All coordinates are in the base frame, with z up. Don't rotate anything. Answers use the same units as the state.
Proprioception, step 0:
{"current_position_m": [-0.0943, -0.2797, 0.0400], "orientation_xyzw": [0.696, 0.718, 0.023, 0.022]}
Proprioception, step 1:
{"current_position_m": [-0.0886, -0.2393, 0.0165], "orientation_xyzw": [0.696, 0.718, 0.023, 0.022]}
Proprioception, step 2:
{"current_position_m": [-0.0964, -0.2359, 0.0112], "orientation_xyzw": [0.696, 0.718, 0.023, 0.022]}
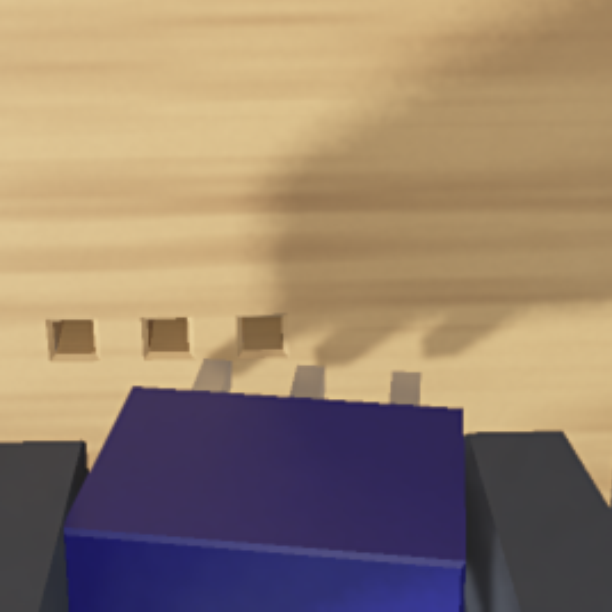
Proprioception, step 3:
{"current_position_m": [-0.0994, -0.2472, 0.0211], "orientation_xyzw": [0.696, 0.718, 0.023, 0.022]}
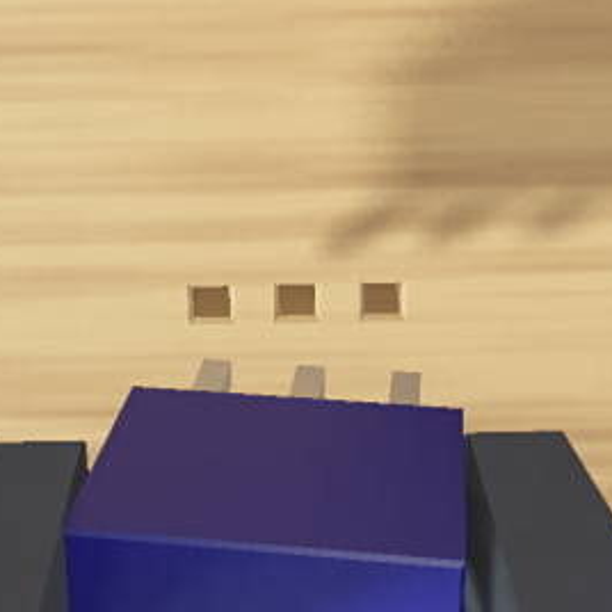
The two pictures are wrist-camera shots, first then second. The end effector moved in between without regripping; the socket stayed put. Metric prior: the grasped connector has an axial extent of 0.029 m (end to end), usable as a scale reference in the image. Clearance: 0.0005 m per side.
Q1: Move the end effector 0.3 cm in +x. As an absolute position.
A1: [-0.0964, -0.2472, 0.0211]

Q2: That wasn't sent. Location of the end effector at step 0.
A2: [-0.0943, -0.2797, 0.0400]

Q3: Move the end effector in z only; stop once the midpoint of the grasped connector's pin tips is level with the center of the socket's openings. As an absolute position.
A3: [-0.0994, -0.2472, 0.0095]
